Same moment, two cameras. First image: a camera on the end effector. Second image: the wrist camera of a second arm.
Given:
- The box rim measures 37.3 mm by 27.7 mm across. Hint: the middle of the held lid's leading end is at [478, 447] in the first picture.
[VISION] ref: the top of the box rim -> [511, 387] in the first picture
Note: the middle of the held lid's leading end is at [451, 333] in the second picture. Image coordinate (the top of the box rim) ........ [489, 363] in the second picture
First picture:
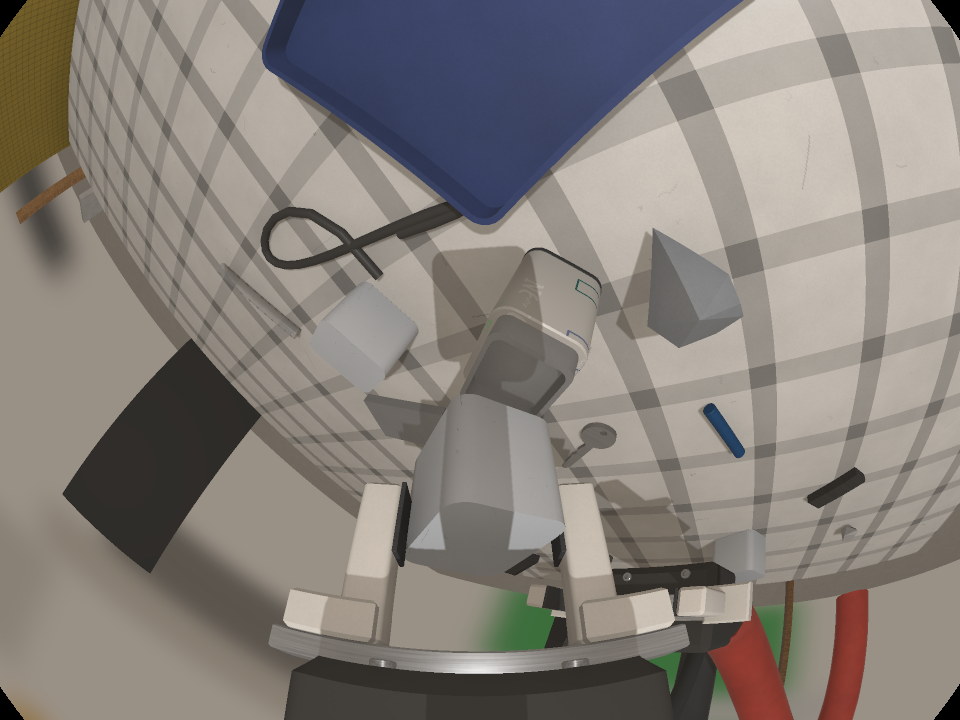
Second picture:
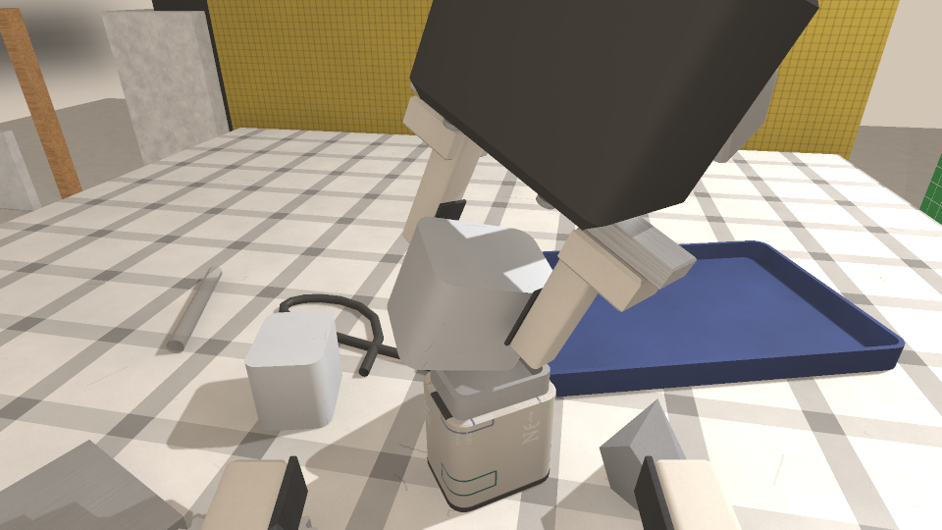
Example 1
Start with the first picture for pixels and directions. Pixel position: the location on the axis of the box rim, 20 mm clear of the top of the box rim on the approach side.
[489, 437]
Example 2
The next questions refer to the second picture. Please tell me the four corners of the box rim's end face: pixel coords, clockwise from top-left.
[426, 355], [516, 331], [554, 372], [456, 402]
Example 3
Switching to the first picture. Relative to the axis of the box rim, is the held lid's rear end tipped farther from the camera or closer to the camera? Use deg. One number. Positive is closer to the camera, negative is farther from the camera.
14
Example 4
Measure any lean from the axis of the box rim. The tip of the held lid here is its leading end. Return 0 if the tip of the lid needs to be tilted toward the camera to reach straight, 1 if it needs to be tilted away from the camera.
0
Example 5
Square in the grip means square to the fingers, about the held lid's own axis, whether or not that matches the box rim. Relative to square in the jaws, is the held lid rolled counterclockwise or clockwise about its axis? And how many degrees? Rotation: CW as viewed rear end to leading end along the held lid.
clockwise, 26 degrees
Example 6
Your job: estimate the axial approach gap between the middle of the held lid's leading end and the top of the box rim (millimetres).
16.8 mm
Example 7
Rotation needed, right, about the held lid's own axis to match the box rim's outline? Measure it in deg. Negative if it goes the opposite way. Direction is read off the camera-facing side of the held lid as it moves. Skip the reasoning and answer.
-6
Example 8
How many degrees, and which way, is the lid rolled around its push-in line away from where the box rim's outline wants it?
6° clockwise.
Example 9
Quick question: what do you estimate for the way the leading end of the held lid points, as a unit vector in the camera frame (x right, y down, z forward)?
[0.00, -0.59, 0.80]
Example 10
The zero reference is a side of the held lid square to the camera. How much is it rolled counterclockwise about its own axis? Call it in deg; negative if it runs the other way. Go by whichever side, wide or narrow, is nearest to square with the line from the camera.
-26
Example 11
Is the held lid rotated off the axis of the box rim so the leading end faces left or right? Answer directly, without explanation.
left
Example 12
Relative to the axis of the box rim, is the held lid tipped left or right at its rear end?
right
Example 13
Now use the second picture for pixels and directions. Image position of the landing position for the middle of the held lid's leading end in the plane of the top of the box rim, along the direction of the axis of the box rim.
[452, 373]
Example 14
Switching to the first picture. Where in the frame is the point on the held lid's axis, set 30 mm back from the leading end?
[477, 532]
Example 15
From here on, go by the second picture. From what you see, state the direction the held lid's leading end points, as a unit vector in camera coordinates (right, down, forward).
[-0.35, 0.75, 0.56]
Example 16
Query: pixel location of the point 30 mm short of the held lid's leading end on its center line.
[484, 265]
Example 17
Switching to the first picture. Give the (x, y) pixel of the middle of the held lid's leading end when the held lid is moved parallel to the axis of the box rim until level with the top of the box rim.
[495, 408]
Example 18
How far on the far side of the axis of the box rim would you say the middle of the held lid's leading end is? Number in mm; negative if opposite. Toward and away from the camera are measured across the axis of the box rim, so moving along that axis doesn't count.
14.0
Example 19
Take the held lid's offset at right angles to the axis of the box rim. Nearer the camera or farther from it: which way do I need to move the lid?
Nearer the camera.
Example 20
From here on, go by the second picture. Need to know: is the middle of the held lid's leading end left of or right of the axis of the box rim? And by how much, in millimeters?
left, 12.9 mm
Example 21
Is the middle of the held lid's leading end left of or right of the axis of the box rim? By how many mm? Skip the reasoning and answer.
left, 12.9 mm
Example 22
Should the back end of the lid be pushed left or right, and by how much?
Left, 21°
